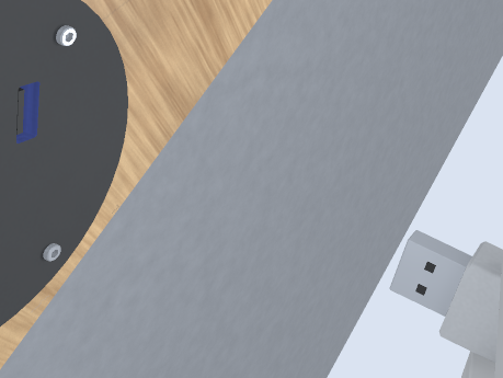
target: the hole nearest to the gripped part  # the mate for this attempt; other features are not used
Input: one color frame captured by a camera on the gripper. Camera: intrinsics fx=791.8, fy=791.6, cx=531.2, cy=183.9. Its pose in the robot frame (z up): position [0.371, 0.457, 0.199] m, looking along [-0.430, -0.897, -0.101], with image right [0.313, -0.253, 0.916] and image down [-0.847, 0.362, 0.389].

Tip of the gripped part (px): (402, 259)
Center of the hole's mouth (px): (27, 112)
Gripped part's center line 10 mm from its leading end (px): (450, 282)
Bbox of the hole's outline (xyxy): [16, 80, 39, 144]
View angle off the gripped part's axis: 81°
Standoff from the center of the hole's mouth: 80.9 mm
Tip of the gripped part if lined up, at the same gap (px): (395, 276)
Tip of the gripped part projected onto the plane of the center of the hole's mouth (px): (33, 95)
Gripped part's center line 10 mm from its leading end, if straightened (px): (450, 281)

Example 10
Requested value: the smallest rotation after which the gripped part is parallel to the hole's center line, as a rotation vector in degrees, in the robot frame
[-2, 3, 0]

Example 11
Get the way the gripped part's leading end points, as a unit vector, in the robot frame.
[0.06, 0.03, -1.00]

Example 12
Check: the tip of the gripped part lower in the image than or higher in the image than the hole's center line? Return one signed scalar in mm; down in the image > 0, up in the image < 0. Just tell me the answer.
-3.4

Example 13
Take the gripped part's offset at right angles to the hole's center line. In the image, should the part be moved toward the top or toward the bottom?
Bottom

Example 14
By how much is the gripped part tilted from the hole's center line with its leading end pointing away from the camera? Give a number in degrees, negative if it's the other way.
-4

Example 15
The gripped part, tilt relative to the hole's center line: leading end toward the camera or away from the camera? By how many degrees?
Toward, 4°

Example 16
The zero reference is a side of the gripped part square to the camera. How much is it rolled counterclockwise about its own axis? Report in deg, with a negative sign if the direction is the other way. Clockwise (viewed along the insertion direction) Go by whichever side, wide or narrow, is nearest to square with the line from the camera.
35

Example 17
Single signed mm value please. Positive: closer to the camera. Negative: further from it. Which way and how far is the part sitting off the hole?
1.1
